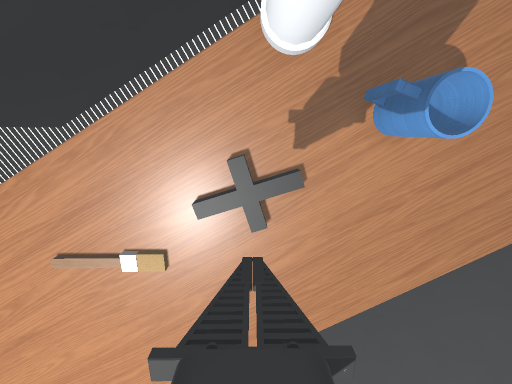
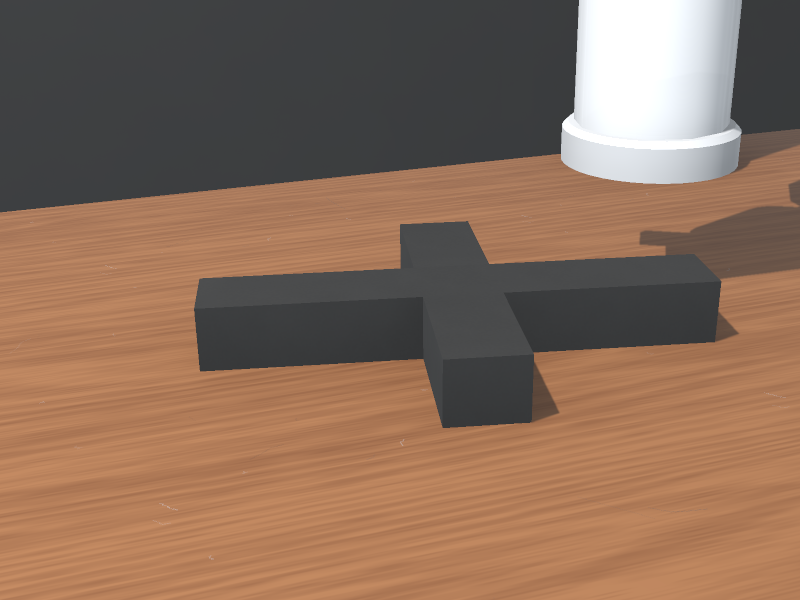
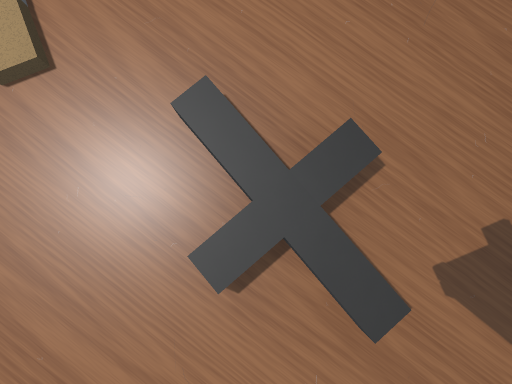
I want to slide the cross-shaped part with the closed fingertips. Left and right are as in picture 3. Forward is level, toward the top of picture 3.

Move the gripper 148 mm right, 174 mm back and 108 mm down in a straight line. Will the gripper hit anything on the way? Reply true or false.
false
